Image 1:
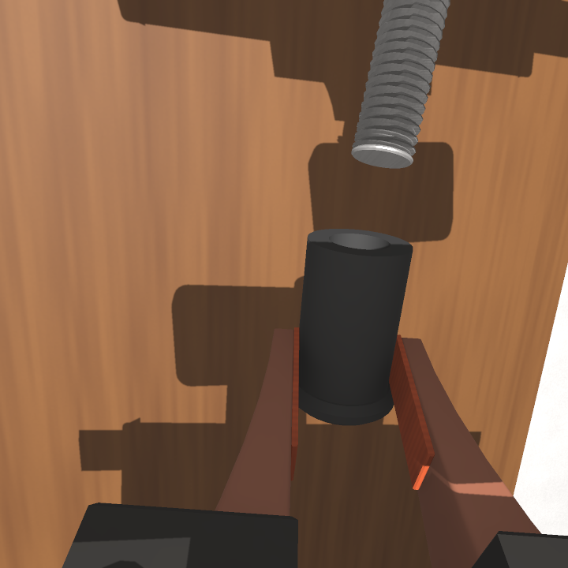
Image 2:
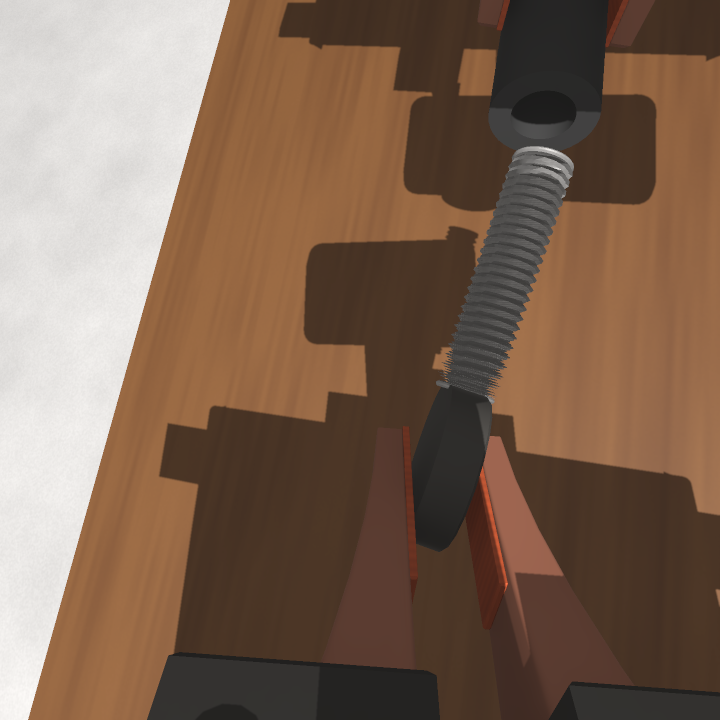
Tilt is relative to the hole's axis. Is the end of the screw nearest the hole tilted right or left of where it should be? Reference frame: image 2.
right
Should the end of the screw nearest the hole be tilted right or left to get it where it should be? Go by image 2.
left
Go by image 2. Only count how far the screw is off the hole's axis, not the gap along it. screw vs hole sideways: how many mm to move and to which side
0.7 mm, left
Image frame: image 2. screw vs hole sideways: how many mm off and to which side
0.7 mm, right
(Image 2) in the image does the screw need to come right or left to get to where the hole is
left
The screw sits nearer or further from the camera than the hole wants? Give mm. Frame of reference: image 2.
Nearer, 4.6 mm.
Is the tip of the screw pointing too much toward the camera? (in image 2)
Yes
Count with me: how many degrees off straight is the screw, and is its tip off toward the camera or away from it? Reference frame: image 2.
14.8 degrees, toward the camera.
